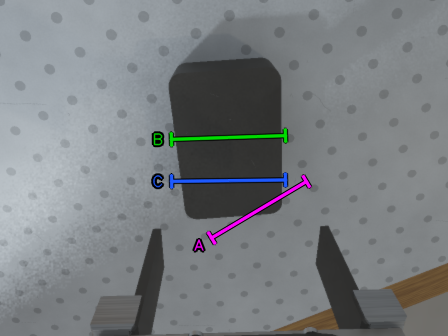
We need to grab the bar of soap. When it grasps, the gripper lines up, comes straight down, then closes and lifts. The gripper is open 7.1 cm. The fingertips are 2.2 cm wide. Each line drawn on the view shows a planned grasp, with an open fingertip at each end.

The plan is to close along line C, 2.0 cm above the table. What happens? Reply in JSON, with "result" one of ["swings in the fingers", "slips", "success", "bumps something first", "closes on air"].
{"result": "success"}
